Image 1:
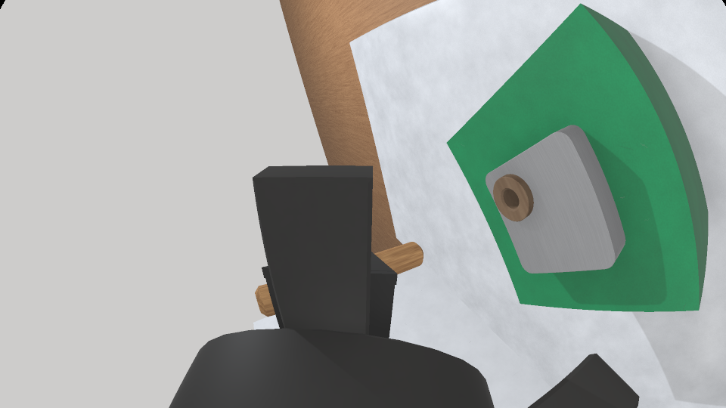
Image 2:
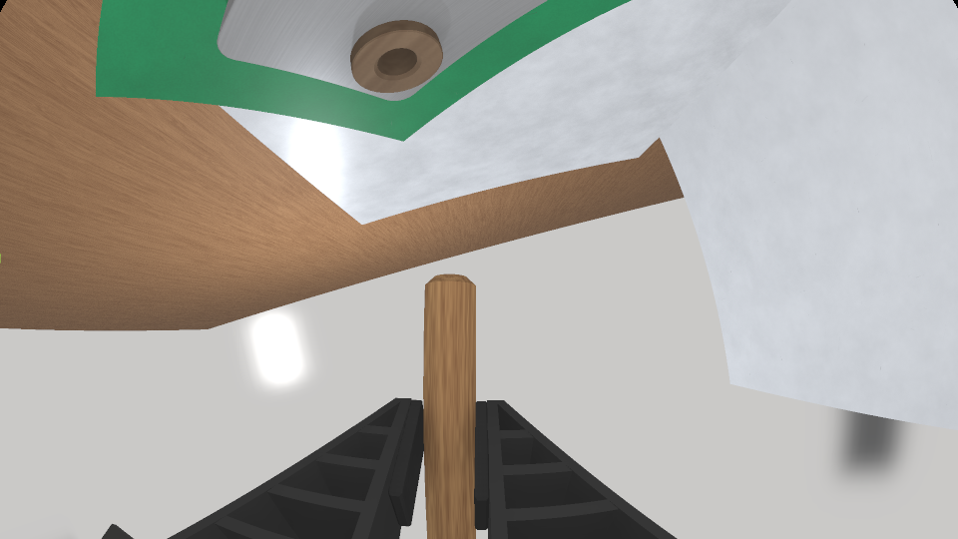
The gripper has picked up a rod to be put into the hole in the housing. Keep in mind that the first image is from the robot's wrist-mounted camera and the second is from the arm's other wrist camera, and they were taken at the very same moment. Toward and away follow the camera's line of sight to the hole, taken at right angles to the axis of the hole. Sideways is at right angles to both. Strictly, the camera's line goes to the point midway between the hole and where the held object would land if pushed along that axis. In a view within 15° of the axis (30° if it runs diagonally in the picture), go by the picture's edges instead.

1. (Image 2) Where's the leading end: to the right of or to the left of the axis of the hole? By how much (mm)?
Left, 0.1 mm
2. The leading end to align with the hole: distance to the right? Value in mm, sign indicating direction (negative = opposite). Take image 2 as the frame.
0.1
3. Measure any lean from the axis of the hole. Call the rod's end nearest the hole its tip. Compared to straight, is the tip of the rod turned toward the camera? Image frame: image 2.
No
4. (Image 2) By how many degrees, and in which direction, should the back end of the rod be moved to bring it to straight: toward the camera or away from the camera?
6°, away from the camera
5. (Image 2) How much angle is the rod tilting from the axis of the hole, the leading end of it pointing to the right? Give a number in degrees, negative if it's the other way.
16
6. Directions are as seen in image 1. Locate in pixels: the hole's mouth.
[509, 199]
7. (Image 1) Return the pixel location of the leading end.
[418, 252]
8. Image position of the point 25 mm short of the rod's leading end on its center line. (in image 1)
[371, 269]
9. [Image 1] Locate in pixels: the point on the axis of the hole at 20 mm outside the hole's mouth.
[487, 213]
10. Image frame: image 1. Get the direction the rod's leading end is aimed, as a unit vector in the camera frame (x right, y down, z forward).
[0.87, -0.19, 0.45]
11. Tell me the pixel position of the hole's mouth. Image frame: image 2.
[398, 64]
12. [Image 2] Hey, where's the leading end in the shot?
[450, 277]
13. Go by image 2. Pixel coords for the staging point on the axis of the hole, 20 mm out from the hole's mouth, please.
[409, 115]
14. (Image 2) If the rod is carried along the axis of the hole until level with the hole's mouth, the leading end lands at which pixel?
[397, 64]
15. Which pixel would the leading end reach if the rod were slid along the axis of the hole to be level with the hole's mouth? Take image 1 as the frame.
[509, 199]
